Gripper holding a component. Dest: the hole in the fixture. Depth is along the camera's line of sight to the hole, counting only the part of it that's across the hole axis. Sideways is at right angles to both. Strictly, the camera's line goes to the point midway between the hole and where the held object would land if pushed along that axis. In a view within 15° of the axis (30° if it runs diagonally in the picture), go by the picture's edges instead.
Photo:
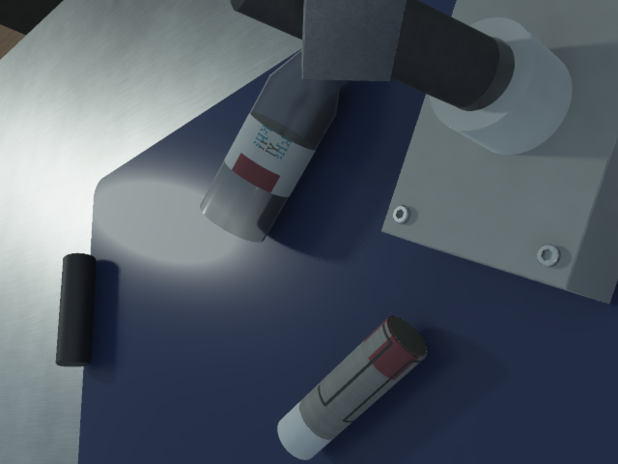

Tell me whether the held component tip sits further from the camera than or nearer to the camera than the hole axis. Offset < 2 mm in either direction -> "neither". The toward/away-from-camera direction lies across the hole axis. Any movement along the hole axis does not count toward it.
neither
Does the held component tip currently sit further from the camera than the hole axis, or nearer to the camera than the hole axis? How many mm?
1 mm nearer
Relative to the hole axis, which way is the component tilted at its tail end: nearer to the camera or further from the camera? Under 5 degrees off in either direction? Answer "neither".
further
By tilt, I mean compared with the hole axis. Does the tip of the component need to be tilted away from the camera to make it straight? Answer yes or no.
yes
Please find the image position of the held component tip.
(475, 73)
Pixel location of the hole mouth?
(478, 73)
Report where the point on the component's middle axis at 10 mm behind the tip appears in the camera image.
(436, 55)
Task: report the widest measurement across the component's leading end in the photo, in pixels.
70
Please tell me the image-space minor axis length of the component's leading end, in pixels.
35
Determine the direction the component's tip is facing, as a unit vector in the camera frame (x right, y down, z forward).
[0.88, 0.27, 0.40]
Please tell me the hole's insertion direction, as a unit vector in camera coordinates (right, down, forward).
[0.70, 0.21, 0.69]
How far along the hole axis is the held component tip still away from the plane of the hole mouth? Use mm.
2 mm
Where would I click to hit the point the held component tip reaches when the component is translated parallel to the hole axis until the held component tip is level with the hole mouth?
(481, 77)
